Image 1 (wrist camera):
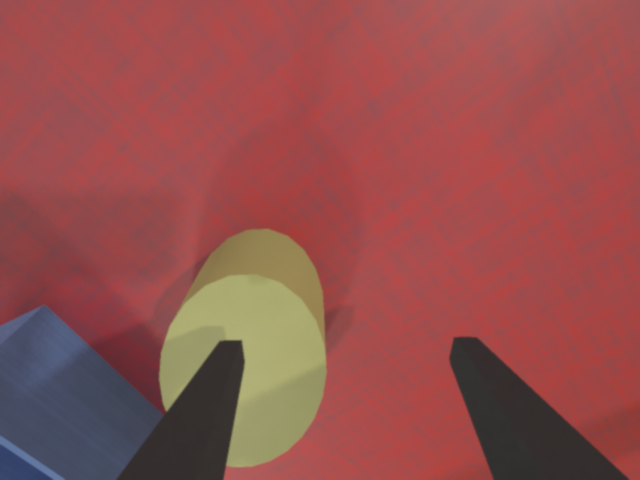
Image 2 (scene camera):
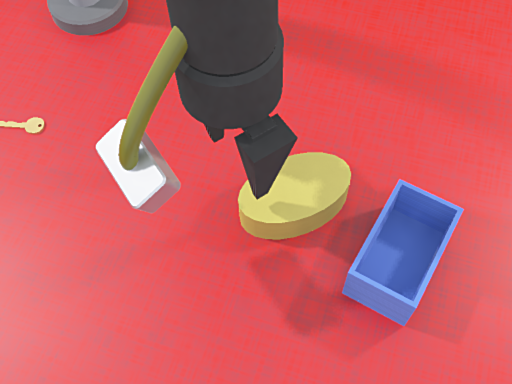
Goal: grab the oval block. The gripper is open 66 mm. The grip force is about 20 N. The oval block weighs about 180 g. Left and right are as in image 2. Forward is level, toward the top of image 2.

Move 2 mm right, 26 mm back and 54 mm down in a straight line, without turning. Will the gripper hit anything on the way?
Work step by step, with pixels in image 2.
Path of the gripper's tip: [238, 165] to [242, 218]
Height above the table: 50 mm to -4 mm
After 18 mm, a finger hits the oval block at [263, 205].
Answer: Yes
